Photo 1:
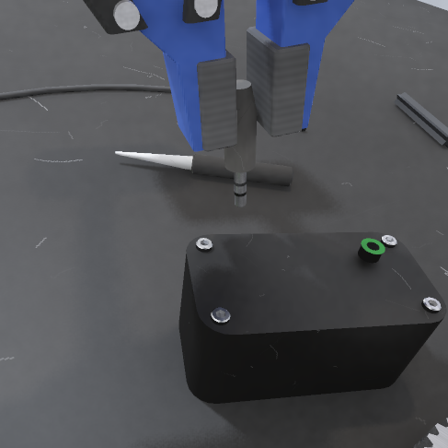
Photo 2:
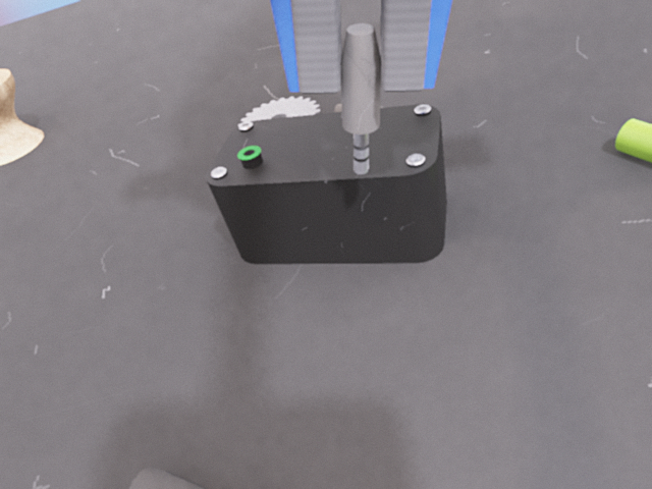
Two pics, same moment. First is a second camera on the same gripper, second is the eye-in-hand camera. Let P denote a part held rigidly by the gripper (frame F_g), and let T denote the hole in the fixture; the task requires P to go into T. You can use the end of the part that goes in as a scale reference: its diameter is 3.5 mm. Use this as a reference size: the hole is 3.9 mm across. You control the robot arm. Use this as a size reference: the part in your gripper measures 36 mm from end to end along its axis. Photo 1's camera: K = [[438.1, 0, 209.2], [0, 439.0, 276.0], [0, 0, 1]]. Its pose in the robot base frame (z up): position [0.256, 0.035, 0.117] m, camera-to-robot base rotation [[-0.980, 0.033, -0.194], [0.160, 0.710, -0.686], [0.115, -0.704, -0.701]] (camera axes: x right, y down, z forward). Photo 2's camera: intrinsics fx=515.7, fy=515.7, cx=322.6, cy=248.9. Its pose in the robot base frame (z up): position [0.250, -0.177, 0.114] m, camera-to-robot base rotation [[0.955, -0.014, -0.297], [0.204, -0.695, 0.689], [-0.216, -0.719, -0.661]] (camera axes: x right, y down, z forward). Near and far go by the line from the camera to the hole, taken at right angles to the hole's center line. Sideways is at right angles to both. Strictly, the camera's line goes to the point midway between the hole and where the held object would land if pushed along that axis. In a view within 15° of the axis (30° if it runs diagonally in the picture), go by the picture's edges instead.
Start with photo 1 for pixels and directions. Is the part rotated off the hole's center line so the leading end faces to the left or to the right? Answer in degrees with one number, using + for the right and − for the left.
+9

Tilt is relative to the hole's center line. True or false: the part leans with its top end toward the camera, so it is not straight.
True

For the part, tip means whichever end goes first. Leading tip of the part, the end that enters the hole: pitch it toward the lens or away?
Toward the lens

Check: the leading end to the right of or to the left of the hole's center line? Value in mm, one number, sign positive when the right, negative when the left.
-41.4

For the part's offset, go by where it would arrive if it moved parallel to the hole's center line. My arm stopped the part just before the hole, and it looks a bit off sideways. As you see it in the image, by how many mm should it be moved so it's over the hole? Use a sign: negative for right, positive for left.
-41.4 mm

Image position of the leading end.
(240, 204)

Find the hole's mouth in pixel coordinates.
(373, 246)

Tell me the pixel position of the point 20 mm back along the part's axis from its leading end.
(239, 144)

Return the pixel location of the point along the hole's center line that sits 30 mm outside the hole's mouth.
(418, 156)

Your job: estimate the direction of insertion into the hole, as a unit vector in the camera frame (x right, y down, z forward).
[-0.12, 0.70, 0.70]

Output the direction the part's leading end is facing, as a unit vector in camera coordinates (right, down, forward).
[0.05, 0.70, 0.71]

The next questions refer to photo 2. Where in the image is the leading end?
(361, 171)

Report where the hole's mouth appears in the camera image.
(249, 152)

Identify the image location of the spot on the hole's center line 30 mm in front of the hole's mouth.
(214, 57)

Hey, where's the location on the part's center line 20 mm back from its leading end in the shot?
(360, 100)

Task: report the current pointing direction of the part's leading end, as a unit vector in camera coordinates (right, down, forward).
[0.05, 0.70, 0.71]

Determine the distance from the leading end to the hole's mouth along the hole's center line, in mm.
2.7 mm

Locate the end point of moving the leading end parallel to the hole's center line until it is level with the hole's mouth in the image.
(362, 180)

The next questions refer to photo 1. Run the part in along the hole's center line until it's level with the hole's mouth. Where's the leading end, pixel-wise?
(238, 211)

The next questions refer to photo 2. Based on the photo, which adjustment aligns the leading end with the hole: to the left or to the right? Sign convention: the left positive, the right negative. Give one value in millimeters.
+28.2

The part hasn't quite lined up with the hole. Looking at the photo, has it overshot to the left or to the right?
It has overshot to the right.
